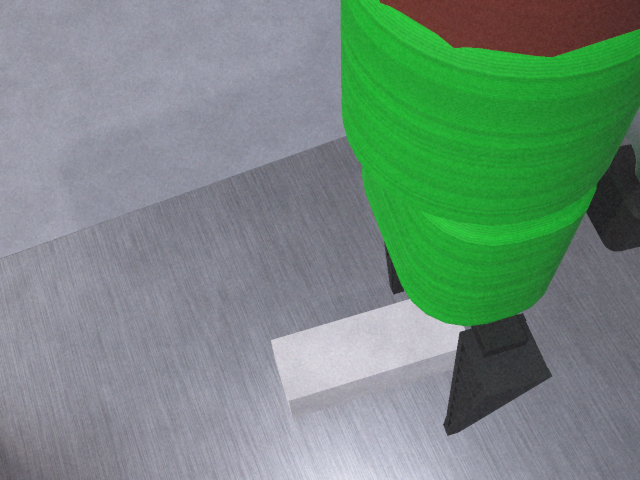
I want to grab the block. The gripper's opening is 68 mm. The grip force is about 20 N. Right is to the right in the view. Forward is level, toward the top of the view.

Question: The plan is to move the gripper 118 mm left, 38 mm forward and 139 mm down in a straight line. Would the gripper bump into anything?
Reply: No
